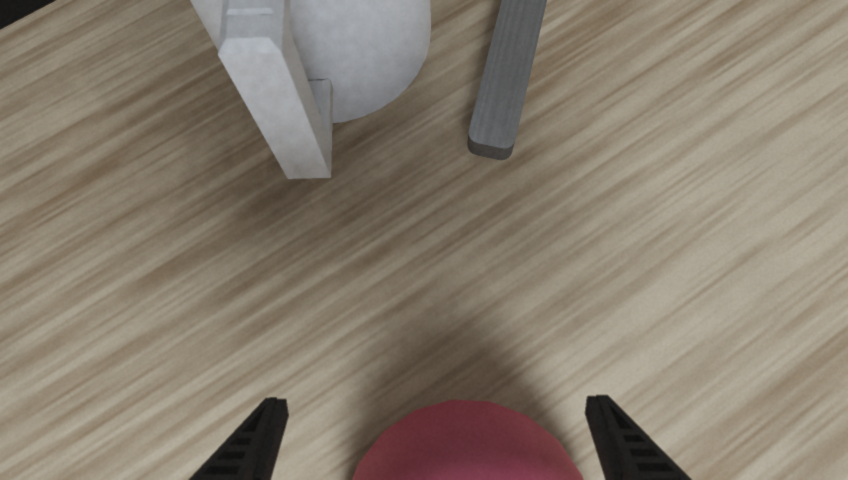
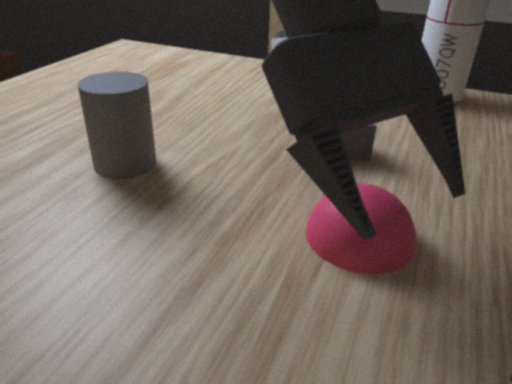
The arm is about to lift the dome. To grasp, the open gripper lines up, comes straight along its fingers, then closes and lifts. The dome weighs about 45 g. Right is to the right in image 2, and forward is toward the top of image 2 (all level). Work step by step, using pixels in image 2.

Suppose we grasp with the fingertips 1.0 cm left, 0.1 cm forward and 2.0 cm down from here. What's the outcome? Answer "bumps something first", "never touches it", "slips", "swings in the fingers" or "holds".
Open fingertips: (347, 264) and (430, 223)
Their height above the table: 1.2 cm
Way in: clear.
The fingers overlap it by 3.3 cm from their tips.
They meet a corner or a slope.
That's too steep for friction to hold.
Answer: slips
